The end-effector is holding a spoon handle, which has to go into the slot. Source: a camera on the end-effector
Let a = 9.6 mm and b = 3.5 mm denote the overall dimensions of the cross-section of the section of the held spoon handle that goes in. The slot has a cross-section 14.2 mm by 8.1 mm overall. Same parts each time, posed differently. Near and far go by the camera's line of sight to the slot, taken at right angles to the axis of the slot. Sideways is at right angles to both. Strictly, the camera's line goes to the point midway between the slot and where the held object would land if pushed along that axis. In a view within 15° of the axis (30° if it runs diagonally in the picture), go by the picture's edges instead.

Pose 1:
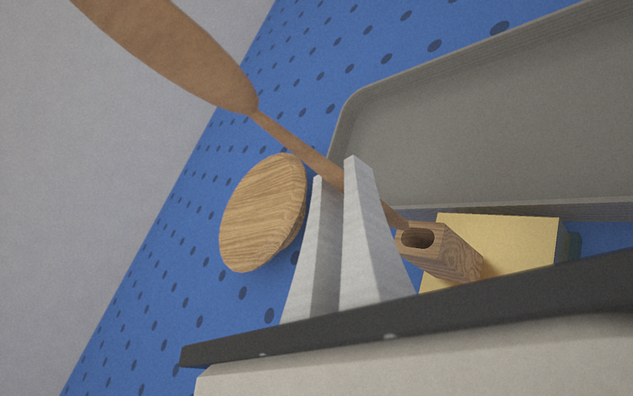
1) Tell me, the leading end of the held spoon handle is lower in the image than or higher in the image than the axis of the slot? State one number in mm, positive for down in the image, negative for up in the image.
0
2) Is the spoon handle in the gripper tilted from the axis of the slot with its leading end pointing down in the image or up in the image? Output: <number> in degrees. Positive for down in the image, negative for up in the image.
1
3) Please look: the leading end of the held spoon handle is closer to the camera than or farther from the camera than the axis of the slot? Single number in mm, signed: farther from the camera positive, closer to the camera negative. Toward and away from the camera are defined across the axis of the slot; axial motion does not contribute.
0
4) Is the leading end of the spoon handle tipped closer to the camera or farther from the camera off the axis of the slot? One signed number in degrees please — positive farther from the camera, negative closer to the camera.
1

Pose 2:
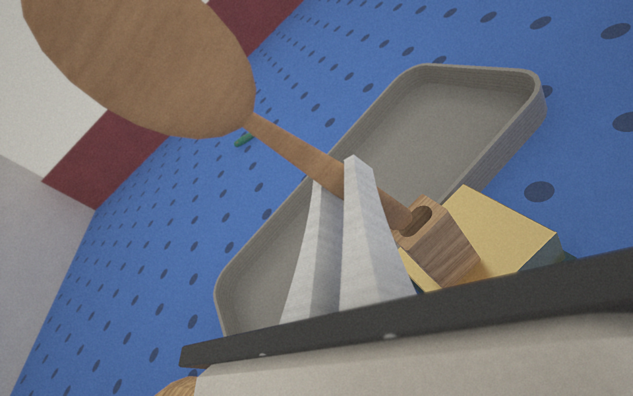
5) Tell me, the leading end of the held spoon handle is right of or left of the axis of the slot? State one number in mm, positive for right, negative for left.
-3
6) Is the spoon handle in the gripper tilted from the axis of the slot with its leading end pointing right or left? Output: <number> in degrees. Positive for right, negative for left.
10
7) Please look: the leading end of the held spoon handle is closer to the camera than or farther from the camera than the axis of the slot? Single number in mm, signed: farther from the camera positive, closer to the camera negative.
1
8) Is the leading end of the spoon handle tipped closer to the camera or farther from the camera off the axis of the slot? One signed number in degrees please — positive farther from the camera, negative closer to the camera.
5

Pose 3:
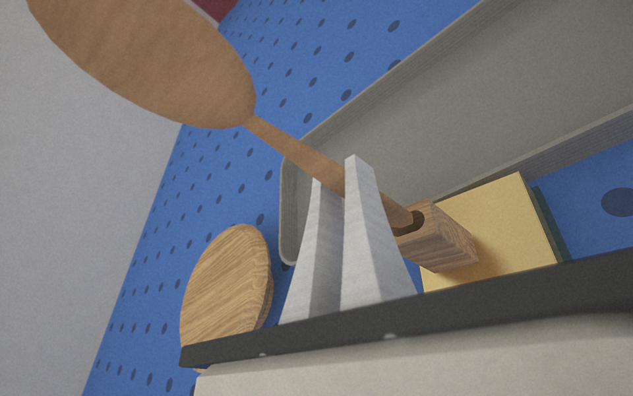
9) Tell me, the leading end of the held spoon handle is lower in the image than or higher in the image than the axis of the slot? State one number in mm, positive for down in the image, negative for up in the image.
0
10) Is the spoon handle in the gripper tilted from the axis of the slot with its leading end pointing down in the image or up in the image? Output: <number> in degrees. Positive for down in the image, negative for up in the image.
0
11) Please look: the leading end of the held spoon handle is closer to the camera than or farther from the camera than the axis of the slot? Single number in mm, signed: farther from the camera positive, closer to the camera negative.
0
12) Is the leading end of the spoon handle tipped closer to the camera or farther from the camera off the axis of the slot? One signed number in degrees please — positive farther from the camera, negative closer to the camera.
0

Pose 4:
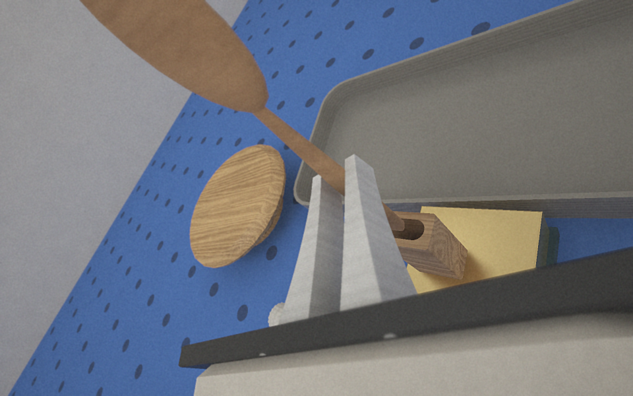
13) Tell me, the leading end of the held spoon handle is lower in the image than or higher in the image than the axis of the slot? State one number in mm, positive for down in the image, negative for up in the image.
2
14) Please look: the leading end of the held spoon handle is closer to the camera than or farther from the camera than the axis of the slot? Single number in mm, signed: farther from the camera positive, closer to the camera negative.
1
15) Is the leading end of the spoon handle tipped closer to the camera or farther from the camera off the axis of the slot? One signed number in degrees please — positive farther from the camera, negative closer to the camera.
0

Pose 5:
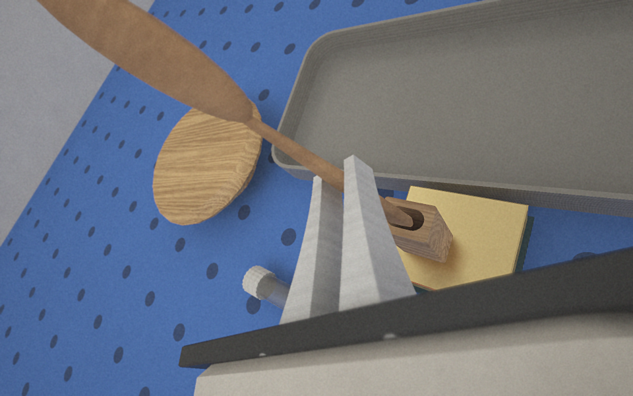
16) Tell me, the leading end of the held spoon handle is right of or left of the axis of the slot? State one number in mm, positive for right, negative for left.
1
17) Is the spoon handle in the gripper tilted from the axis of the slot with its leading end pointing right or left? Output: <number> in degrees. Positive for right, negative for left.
15
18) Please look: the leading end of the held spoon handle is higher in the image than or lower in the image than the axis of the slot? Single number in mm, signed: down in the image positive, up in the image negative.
2
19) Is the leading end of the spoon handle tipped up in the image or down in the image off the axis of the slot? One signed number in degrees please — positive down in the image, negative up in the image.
6

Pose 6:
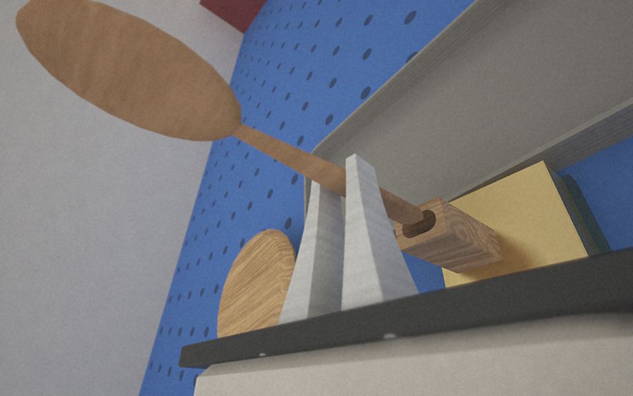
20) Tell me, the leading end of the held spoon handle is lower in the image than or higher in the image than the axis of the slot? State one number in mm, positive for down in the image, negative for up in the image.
-1
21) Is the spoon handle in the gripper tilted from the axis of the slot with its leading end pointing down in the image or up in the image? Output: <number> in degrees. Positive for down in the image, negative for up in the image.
0
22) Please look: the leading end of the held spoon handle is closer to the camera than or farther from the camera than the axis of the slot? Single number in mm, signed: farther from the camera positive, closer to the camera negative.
1
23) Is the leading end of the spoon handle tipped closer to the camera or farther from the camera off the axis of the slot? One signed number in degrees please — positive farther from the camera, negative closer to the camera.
0

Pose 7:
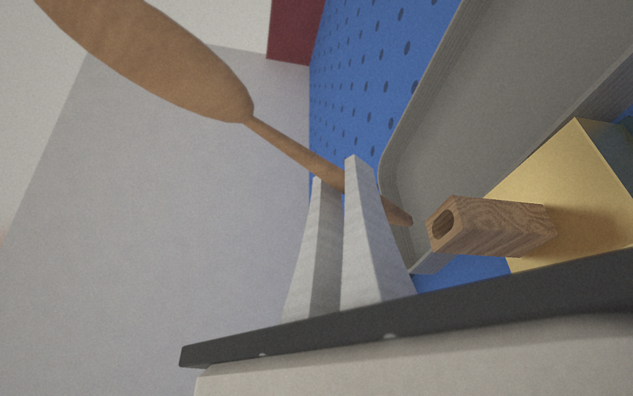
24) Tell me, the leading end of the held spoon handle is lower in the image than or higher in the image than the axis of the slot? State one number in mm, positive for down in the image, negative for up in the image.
1
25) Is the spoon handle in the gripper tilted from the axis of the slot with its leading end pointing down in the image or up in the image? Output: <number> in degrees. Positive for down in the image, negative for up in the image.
17
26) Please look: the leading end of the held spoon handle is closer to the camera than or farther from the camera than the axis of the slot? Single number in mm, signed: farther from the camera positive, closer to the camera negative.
2
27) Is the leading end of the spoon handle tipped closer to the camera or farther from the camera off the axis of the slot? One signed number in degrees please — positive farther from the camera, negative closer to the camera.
29

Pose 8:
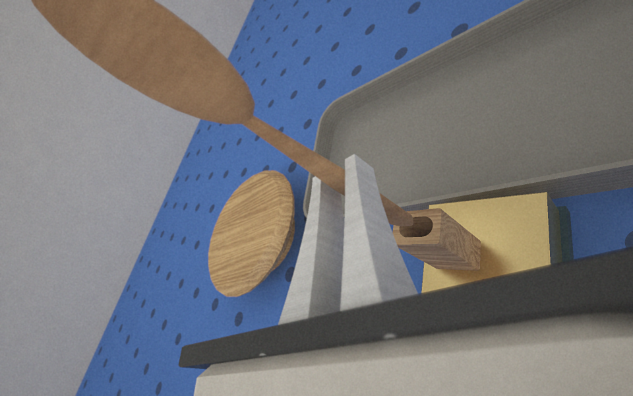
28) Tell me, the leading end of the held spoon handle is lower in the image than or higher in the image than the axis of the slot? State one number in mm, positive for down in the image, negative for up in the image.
1
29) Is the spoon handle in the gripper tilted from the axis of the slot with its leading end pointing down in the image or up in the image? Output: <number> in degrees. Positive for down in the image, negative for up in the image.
0
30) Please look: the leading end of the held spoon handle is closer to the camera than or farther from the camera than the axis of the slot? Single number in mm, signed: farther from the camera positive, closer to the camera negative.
-2
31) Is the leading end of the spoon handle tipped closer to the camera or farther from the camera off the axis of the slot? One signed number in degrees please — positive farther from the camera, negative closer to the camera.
0
